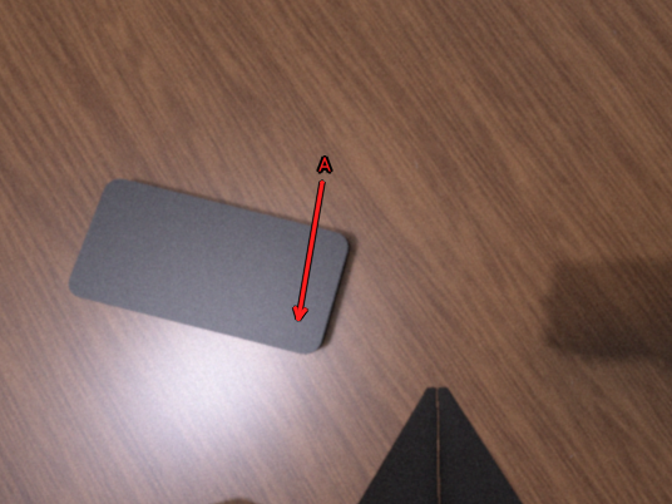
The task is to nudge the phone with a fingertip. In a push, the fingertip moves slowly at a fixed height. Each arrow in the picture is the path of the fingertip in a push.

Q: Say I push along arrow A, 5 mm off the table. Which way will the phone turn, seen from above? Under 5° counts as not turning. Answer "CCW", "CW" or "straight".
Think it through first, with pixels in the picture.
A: The push goes from (322, 182) to (298, 318).
In the picture, it goes mostly down.
The center of mass is at (213, 264).
The push's line passes right of the center of mass.
Pushing down, right of the center of mass, turns it clockwise.
Answer: CW
